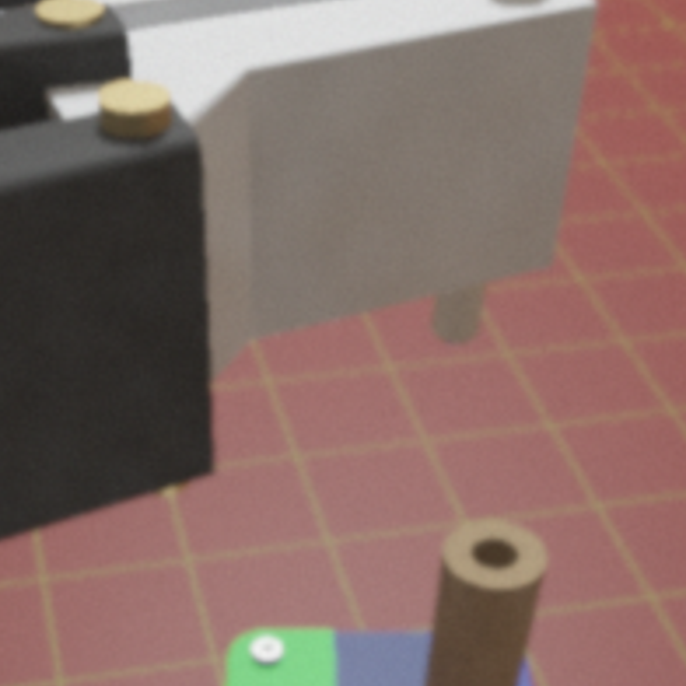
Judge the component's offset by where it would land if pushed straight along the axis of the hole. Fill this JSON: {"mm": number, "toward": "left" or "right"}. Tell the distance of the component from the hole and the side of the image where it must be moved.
{"mm": 7.7, "toward": "right"}

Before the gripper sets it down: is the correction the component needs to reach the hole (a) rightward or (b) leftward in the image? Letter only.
a

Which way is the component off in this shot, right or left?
It's off to the left.

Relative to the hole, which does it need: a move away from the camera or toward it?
toward
